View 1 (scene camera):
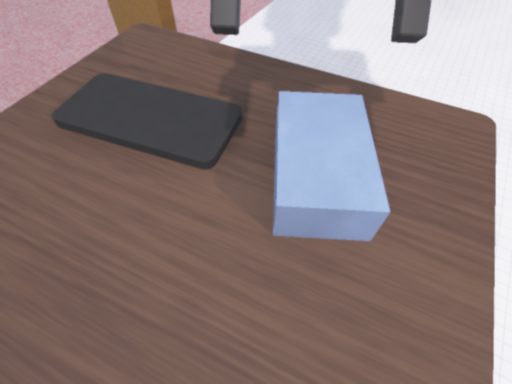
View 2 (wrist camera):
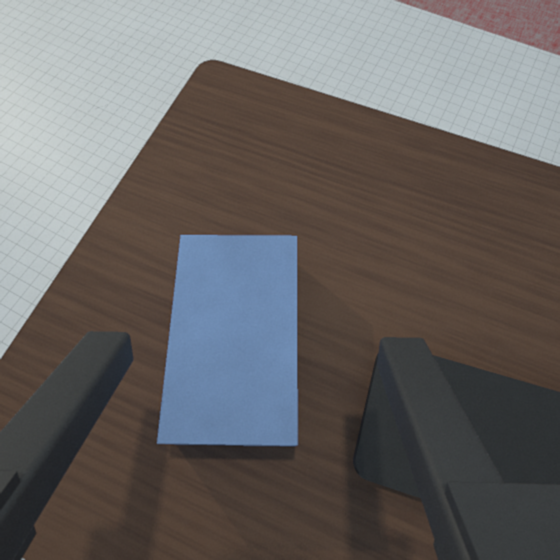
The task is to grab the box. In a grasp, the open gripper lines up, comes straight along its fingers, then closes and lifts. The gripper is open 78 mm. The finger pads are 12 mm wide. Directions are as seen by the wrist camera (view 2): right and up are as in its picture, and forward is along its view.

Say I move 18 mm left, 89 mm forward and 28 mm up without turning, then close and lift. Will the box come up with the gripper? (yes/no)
yes
